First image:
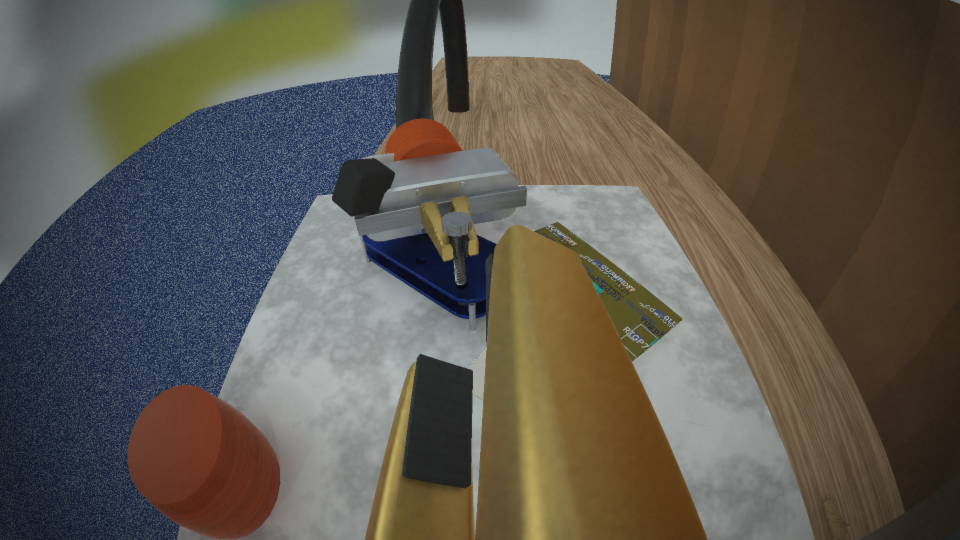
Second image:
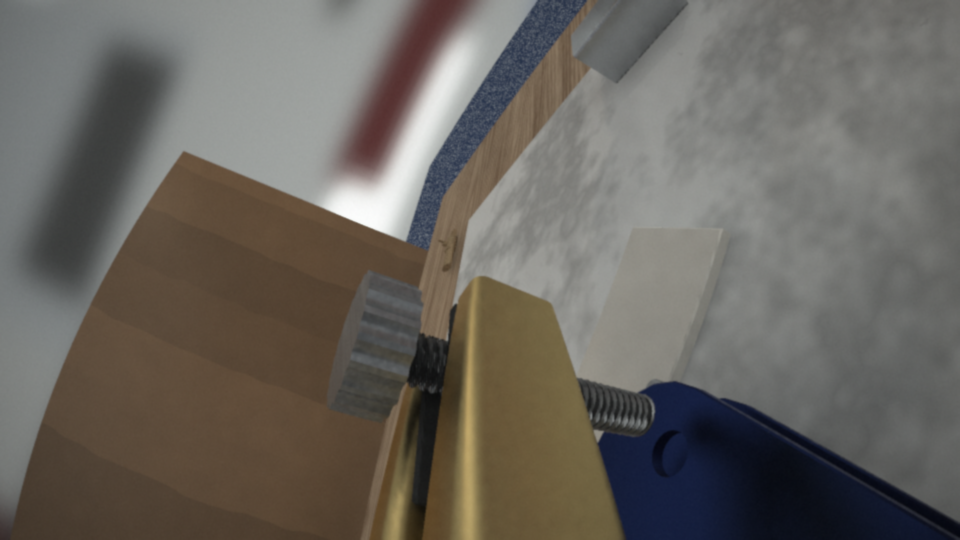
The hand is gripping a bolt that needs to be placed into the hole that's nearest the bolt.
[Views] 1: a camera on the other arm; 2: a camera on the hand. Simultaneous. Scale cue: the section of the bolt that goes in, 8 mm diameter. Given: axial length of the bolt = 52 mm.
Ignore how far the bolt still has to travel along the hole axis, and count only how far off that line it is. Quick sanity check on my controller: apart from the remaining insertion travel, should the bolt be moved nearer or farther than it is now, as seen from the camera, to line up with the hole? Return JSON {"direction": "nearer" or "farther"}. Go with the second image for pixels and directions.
{"direction": "nearer"}
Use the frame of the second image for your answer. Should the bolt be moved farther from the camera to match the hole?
No
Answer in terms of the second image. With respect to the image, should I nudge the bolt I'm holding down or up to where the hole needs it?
down
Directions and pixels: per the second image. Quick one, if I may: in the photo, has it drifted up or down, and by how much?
Up, 6 mm
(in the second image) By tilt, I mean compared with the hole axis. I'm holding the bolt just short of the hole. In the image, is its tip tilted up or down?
Up
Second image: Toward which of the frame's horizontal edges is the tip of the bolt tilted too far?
Toward the top edge
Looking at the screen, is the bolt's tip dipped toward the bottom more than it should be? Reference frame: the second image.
No
